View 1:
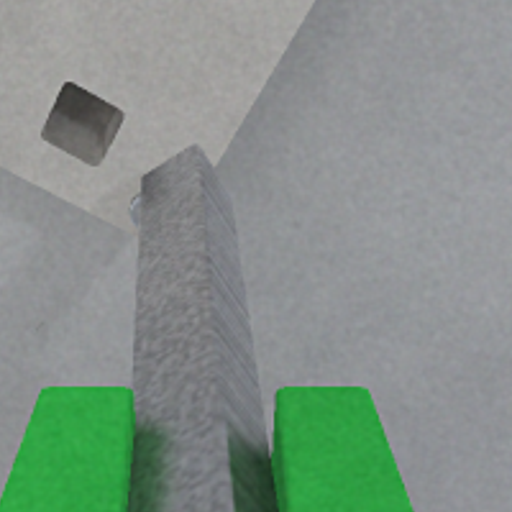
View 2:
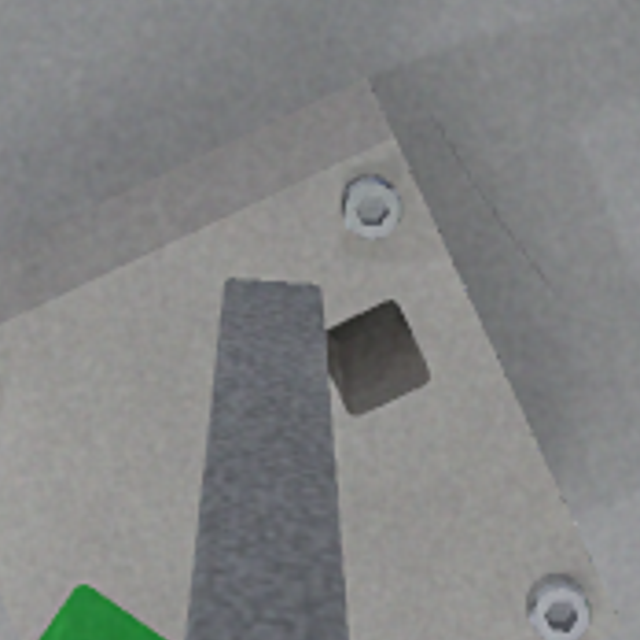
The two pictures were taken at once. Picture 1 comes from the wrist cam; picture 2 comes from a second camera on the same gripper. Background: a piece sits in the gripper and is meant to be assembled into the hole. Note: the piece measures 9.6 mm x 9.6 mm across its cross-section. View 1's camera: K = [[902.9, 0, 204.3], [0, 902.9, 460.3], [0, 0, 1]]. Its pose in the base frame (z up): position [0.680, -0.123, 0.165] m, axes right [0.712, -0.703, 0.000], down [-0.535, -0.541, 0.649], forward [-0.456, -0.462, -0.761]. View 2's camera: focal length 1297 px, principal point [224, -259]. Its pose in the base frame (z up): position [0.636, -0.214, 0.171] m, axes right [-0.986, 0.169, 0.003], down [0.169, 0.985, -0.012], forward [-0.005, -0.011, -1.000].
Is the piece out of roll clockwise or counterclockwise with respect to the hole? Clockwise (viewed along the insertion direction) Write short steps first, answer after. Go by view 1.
Across its tip, its midline runs from [157, 206] to [215, 170]
Matched to the hole, that would run from [169, 216] to [203, 158]
So it's rolled about 28° clockwise
Answer: clockwise
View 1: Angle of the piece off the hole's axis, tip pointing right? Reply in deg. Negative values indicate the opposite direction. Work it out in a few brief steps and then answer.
Tip at [186, 188]
50 mm back along its center line: [197, 391]
If it were straight, that would be at [178, 403]
The difference has a component of 16.2 px right
At about 10.27 px/mm, that's 16.2 / 10.27 = 1.6 mm
Its rear end leans asin(1.6 / 50) = 2° that way, so its tip points left
Answer: -2
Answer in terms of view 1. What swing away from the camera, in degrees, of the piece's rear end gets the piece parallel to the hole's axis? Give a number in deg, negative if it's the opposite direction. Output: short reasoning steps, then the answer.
If it were straight, the piece would be seen about 24° from end-on
It's seen about 22° from end-on
Its rear end leans 24 - 22 = 2° closer to the camera, so its tip points farther from the camera
Answer: +2
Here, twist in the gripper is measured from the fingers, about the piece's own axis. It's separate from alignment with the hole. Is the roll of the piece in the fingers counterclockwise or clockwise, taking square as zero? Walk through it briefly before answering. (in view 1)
Across its tip, its midline runs from [157, 206] to [215, 170]
Square in the fingers, that would run from [151, 188] to [220, 187]
So it's rolled about 32° counterclockwise
Answer: counterclockwise
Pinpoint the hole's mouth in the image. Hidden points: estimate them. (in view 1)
[82, 125]
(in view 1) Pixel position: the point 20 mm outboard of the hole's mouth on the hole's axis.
[67, 179]
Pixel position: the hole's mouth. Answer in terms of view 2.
[373, 358]
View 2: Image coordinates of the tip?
[270, 330]
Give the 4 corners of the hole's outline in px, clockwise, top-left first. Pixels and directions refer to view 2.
[311, 336], [395, 296], [434, 380], [351, 420]
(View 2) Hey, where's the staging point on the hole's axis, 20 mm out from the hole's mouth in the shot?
[398, 456]
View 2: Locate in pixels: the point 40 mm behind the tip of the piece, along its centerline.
[265, 599]
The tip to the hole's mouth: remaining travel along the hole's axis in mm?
18.1 mm
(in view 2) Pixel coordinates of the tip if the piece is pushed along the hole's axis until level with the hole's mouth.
[264, 257]
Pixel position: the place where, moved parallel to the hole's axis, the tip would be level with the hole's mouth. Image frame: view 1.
[188, 139]
